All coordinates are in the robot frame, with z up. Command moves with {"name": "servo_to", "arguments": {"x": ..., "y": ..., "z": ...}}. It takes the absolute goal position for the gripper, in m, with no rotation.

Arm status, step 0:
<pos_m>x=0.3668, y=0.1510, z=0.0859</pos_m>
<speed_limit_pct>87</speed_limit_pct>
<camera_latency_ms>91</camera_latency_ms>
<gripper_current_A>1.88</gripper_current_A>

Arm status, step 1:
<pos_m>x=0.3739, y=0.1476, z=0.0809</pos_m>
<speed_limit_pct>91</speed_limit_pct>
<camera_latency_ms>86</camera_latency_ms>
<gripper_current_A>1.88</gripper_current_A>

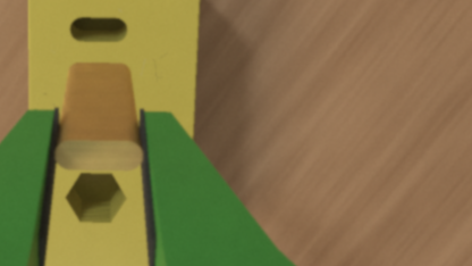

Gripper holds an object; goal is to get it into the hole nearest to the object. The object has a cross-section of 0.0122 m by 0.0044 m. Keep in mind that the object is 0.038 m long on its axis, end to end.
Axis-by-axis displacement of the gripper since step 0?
x=0.0071, y=-0.0034, z=-0.0050

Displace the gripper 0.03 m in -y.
{"name": "servo_to", "arguments": {"x": 0.3739, "y": 0.1176, "z": 0.0809}}
